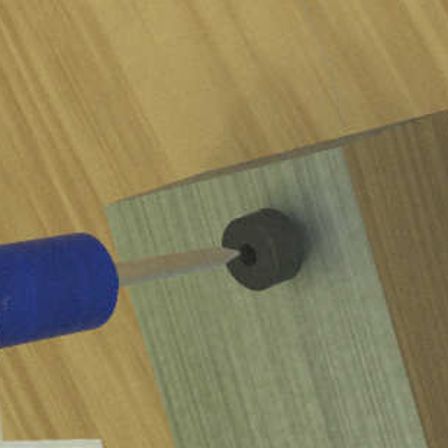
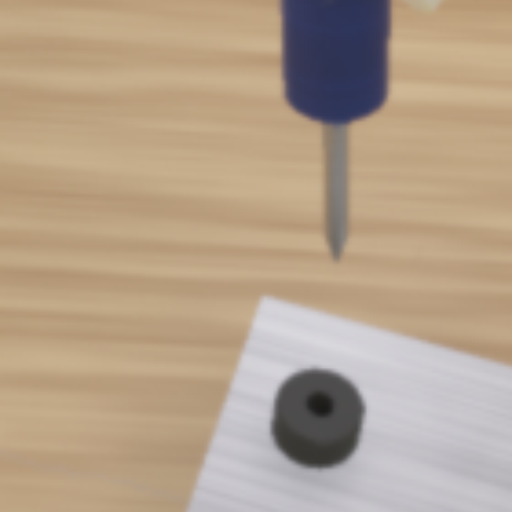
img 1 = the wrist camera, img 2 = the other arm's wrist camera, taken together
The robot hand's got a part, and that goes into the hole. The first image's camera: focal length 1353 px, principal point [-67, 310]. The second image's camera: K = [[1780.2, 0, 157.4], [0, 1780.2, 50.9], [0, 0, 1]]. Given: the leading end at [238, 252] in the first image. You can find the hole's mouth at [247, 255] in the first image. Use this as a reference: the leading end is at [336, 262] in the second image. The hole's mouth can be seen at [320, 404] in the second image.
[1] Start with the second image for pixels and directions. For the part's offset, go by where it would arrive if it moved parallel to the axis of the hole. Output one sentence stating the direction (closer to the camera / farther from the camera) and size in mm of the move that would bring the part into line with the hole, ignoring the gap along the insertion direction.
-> Move it 11.9 mm closer to the camera.
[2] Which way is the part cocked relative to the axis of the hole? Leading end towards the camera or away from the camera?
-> towards
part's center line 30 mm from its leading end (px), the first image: [60, 285]
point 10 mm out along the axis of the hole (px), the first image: [194, 275]
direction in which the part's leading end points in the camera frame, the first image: [0.81, -0.15, 0.56]
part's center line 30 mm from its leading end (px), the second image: [335, 62]
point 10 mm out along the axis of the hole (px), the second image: [329, 355]
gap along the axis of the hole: 1.18 cm
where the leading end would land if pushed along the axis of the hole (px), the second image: [325, 321]
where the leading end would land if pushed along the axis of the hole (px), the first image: [303, 228]
